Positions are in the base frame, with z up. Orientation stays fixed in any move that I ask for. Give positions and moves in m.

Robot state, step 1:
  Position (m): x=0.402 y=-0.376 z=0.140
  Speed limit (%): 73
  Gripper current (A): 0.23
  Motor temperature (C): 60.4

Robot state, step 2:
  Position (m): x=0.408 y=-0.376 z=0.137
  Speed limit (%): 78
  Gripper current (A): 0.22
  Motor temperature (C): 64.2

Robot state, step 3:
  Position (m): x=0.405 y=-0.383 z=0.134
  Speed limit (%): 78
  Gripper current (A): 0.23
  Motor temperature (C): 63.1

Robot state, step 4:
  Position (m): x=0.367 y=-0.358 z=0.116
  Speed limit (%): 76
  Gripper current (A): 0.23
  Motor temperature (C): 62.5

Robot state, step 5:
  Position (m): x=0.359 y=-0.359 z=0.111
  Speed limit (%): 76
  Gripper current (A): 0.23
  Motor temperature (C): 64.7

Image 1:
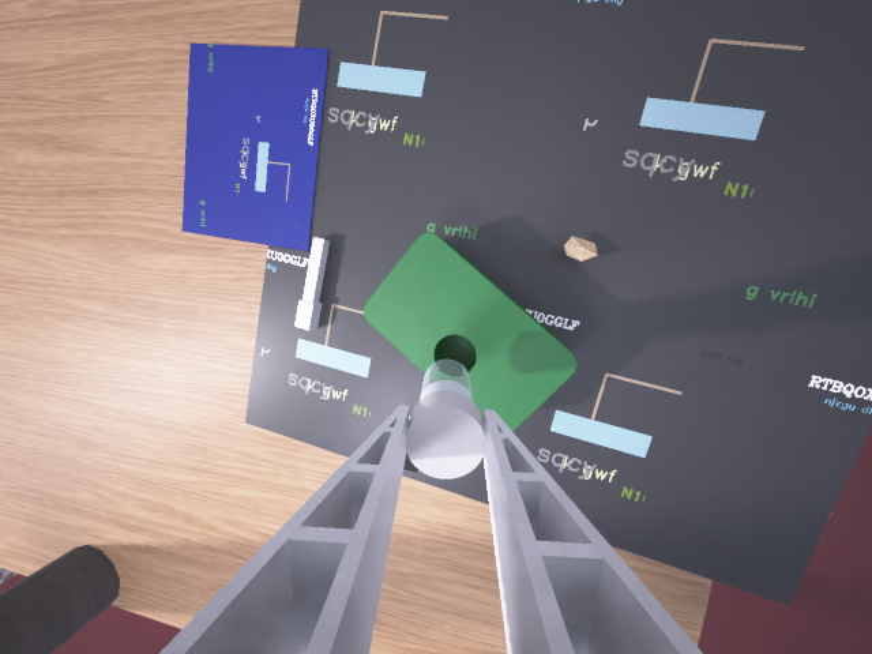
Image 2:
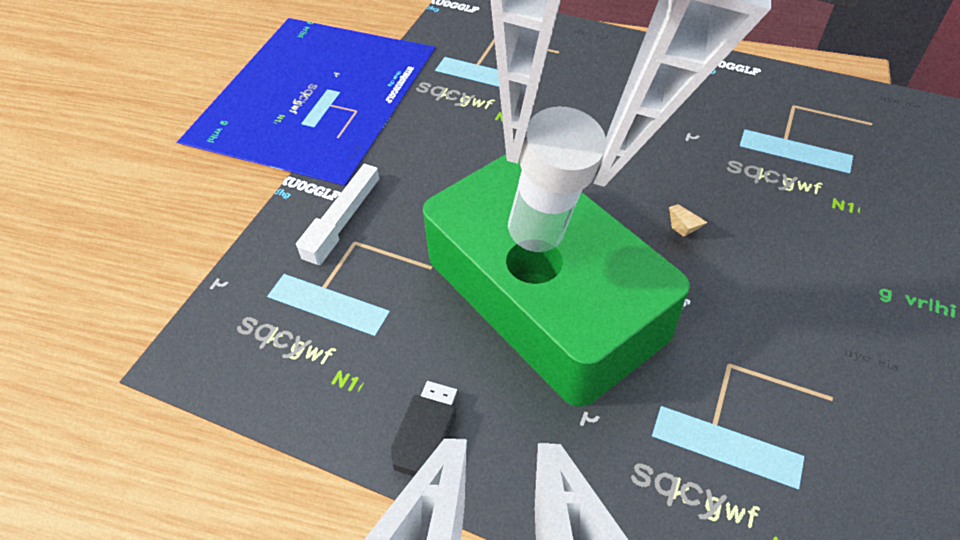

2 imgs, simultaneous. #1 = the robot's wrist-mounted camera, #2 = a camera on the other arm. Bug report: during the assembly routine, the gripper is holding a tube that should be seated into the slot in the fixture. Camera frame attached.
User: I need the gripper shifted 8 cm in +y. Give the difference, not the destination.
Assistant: x=0.000 y=0.080 z=0.000
